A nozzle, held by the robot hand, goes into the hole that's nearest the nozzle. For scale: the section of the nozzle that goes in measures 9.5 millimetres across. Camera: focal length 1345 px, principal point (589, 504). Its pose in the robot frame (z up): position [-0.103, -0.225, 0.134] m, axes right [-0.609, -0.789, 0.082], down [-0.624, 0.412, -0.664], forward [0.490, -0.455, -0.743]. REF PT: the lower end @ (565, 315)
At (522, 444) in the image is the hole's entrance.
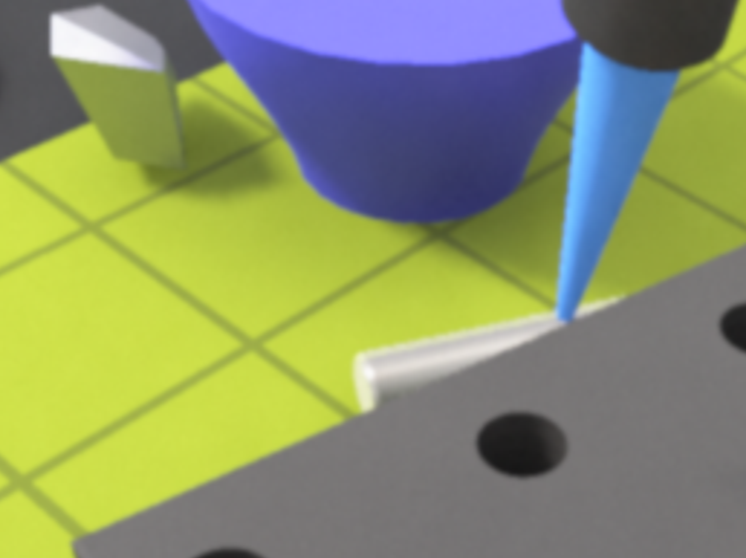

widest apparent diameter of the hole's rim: 92 px
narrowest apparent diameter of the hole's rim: 66 px
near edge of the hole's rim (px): (519, 477)
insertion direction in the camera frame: [-0.08, 0.66, 0.74]
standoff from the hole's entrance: 22 mm
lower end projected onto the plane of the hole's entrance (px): (552, 453)
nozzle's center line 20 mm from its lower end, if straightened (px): (579, 157)
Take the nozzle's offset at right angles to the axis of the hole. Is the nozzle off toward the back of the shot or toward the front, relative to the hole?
Toward the front
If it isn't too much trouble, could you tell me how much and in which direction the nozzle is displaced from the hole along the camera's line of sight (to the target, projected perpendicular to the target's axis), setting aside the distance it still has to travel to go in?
1 mm toward the camera
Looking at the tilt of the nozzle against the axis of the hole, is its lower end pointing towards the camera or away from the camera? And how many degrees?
7 deg away
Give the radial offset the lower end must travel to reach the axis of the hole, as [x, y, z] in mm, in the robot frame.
[3.2, 2.2, 0.0]
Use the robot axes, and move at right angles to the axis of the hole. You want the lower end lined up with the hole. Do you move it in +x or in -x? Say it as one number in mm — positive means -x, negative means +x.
-3
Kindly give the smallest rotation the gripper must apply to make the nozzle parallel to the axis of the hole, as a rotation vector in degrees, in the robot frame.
[-1, 10, 0]
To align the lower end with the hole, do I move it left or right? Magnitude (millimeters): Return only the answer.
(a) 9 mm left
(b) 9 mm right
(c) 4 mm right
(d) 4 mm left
d
